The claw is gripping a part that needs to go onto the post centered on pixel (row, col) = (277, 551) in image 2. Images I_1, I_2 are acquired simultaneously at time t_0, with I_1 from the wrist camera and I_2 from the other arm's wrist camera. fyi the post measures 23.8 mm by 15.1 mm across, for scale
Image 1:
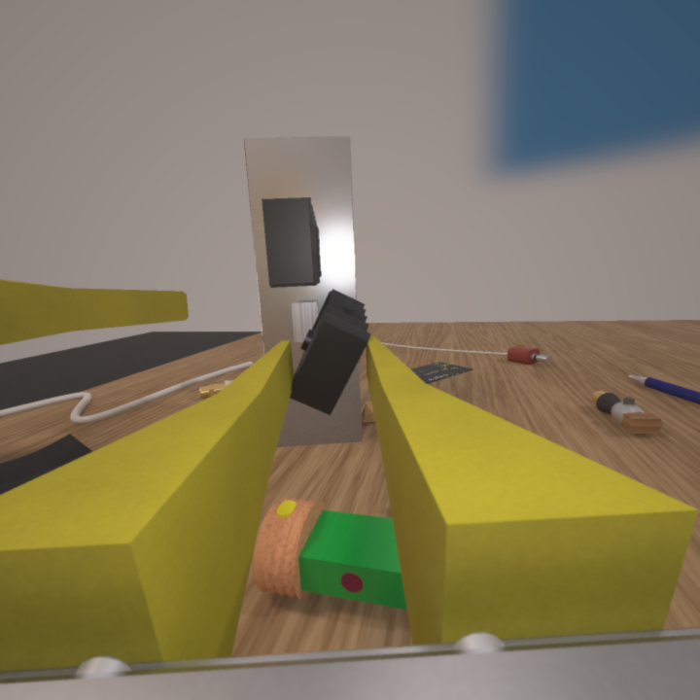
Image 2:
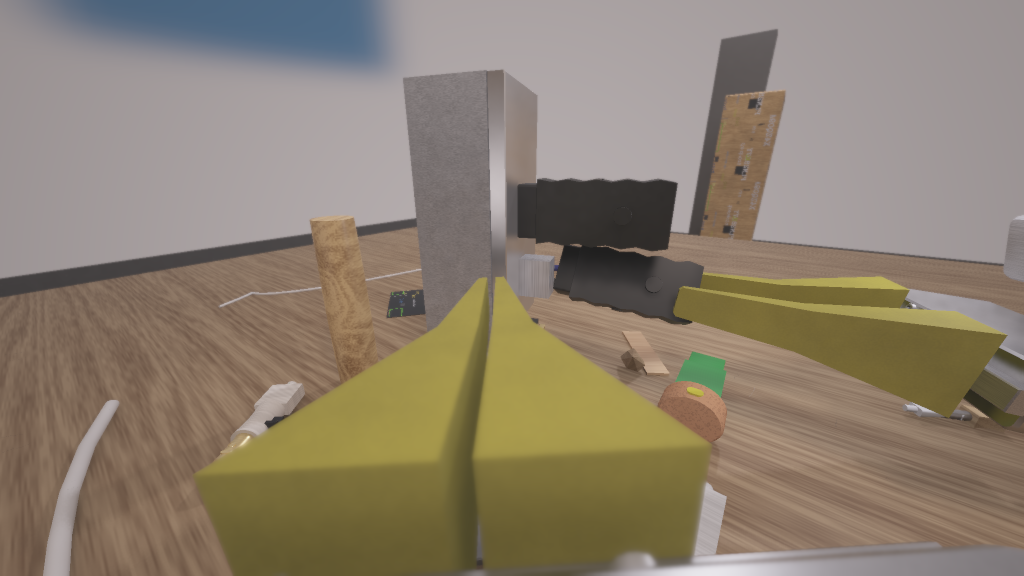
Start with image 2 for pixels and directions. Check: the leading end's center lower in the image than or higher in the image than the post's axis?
Higher
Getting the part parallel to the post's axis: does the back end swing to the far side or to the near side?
Far side
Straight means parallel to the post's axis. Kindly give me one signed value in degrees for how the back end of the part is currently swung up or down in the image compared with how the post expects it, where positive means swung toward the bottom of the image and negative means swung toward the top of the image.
+7°
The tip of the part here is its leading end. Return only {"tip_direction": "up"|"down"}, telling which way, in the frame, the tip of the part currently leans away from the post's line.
{"tip_direction": "up"}
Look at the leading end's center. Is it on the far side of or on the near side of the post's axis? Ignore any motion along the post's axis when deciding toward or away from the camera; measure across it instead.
Far side
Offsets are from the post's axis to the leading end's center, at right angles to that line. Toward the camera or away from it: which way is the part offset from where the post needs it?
Away
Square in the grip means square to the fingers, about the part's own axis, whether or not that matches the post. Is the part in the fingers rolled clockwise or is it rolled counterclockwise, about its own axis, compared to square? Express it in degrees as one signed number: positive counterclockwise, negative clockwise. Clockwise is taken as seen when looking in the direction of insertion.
-28
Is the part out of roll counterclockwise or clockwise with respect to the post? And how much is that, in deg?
28° clockwise
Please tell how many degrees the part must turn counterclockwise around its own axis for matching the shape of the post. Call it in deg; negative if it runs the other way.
28
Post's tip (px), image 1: [305, 322]
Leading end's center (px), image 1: [335, 321]
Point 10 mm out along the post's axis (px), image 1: [304, 324]
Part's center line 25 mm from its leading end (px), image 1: [333, 331]
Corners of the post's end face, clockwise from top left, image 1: [291, 303], [316, 301], [319, 341], [294, 342]
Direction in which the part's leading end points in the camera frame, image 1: [0.00, -0.30, 0.95]
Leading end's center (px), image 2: [560, 269]
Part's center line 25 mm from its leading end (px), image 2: [598, 276]
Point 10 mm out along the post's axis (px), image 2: [567, 278]
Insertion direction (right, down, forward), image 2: [-0.95, -0.10, 0.29]
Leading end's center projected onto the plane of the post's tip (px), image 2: [557, 269]
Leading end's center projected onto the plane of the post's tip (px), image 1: [335, 320]
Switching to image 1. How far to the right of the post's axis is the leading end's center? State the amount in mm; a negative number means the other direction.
18.2
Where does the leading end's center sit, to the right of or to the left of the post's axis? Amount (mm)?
18.2 mm right
